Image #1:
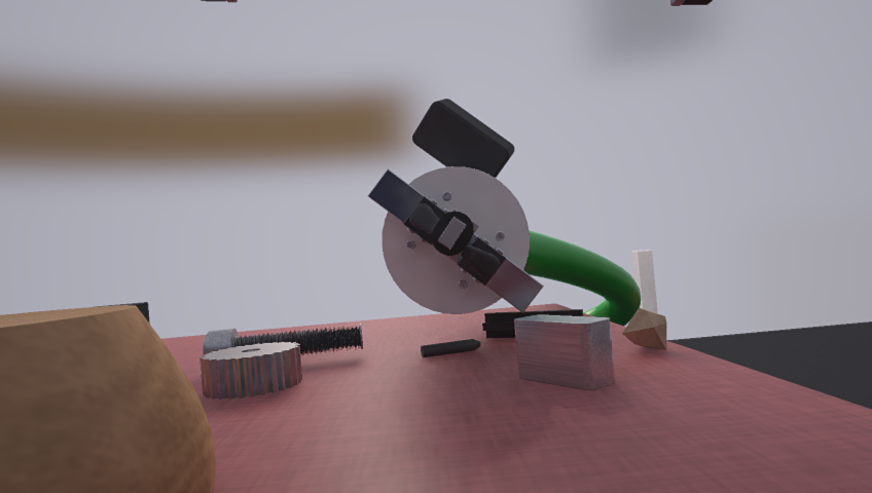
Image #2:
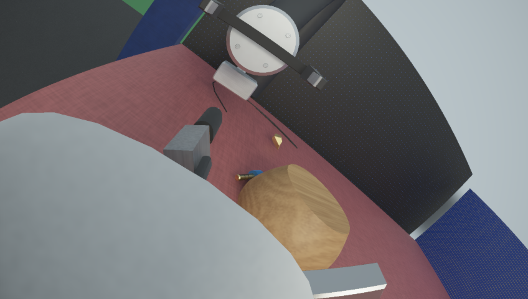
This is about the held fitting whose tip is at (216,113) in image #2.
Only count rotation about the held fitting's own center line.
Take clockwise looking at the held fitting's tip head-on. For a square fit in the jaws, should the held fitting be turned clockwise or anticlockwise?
clockwise
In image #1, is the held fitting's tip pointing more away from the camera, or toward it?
toward
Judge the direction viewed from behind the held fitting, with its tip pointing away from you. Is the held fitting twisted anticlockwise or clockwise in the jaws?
clockwise
